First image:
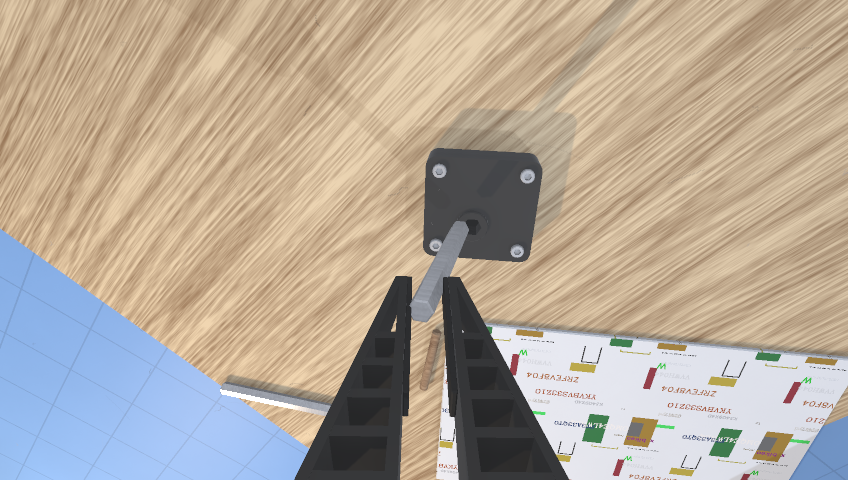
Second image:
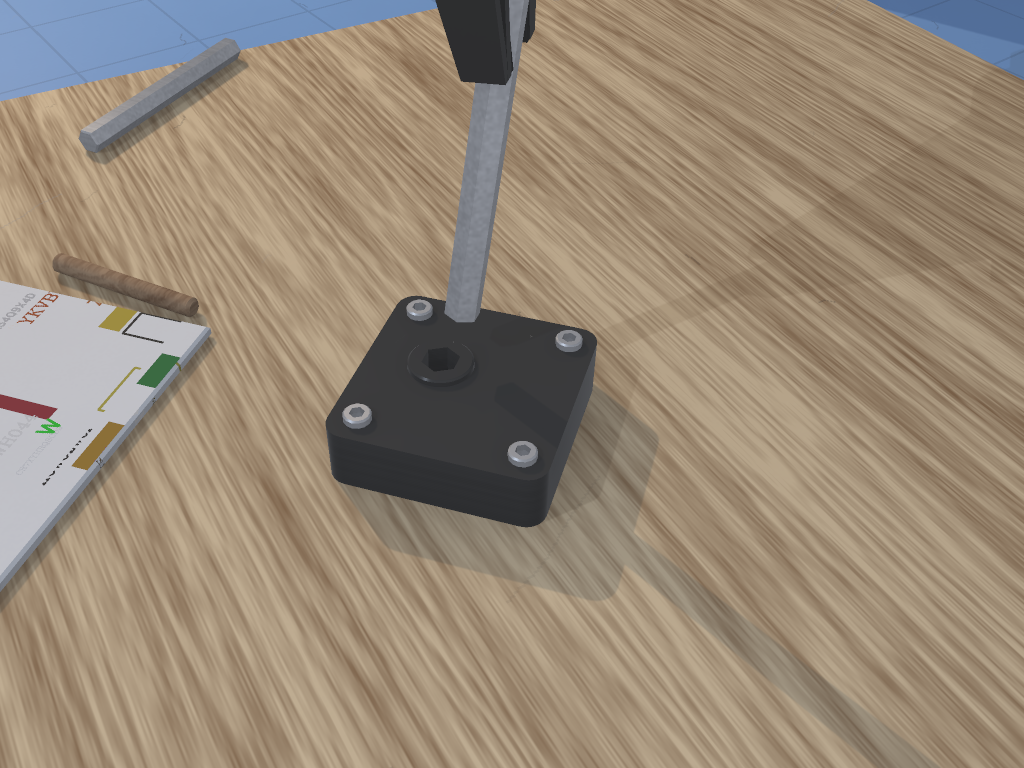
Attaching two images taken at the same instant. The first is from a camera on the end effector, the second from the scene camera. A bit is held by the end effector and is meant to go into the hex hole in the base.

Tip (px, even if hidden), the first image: (460,228)
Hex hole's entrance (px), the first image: (471,227)
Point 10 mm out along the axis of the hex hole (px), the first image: (471,237)
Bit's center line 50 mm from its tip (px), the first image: (433,284)
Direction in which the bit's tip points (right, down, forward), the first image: [0.23, -0.34, 0.91]
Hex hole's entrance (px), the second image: (440,359)
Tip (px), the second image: (461,314)
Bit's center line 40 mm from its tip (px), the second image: (490,121)
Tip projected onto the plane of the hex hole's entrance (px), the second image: (462,347)
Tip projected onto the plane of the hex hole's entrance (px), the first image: (460,219)

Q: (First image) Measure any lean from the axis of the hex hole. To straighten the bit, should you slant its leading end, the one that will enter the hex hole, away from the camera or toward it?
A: toward

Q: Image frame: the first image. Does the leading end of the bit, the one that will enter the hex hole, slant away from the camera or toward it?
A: away

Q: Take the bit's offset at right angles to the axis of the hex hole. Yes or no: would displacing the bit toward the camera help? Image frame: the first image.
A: No

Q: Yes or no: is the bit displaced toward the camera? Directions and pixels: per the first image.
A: Yes
